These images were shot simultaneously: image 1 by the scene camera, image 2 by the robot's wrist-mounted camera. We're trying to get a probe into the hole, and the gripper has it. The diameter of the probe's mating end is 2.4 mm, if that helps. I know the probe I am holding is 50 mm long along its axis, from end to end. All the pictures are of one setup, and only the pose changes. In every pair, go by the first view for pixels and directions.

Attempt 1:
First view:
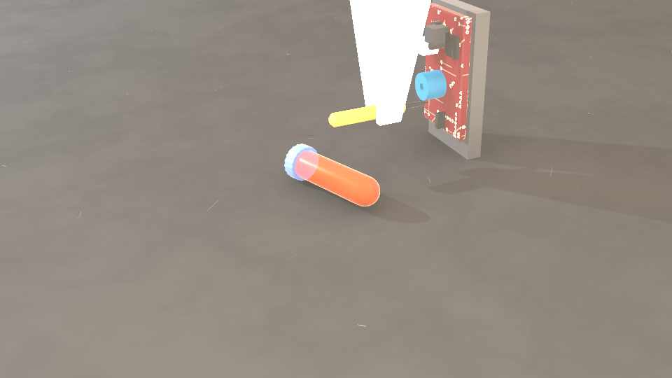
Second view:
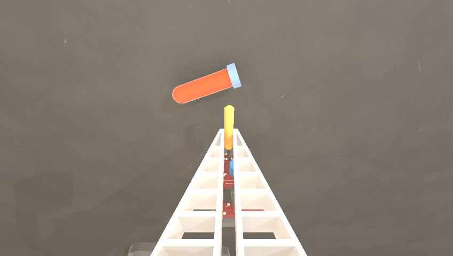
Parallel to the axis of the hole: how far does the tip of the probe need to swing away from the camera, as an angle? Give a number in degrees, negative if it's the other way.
-1

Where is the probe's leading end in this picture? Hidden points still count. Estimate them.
[428, 101]

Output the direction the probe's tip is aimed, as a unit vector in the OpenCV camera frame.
[0.92, -0.21, 0.33]

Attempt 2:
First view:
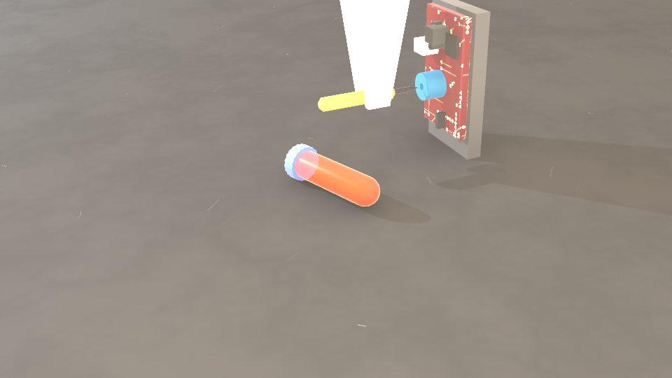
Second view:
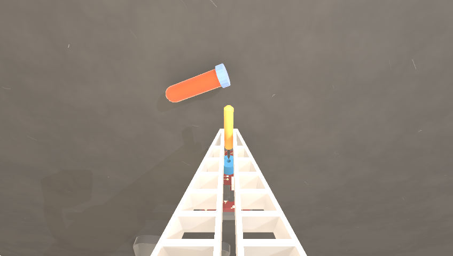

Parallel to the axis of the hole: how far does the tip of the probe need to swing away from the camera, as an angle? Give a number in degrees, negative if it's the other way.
0

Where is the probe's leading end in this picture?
[417, 87]

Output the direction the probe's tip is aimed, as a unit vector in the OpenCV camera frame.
[0.92, -0.21, 0.32]

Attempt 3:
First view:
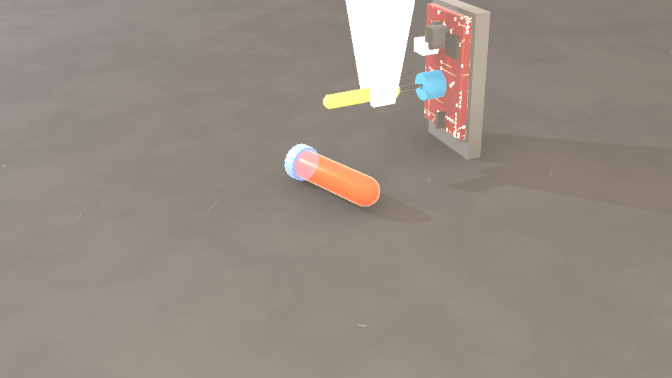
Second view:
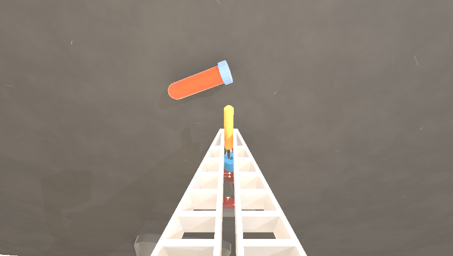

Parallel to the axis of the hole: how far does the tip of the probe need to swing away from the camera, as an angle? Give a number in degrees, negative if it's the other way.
0

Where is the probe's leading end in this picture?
[422, 85]

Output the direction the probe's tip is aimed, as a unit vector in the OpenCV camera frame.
[0.92, -0.21, 0.32]

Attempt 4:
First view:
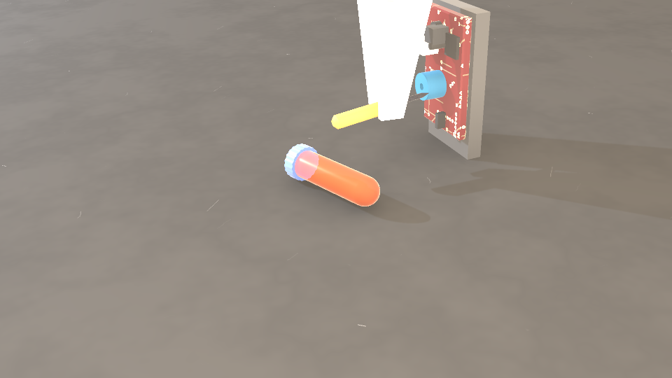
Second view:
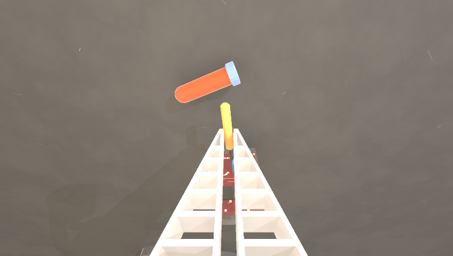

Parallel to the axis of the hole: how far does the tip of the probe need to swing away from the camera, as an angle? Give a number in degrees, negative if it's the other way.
-1

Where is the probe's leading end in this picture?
[428, 93]

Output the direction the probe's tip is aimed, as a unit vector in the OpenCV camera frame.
[0.89, -0.31, 0.33]

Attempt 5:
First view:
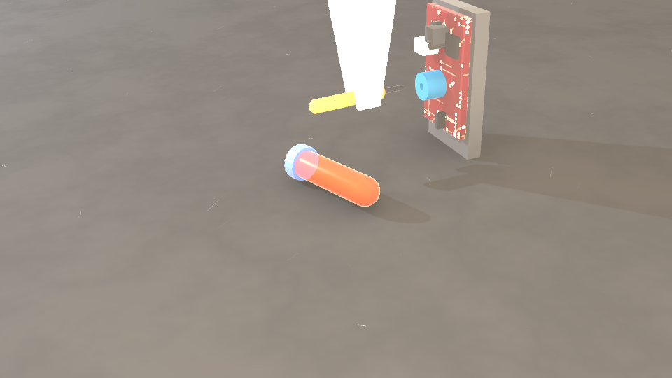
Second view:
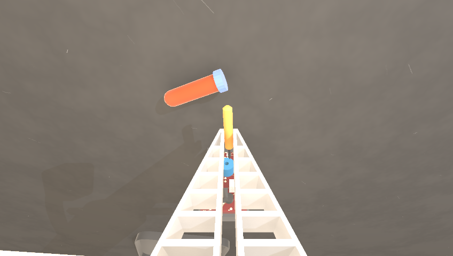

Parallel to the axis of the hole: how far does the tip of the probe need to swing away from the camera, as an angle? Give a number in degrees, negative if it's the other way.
-1

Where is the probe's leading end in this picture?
[407, 86]

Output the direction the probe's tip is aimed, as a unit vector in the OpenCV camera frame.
[0.91, -0.24, 0.34]
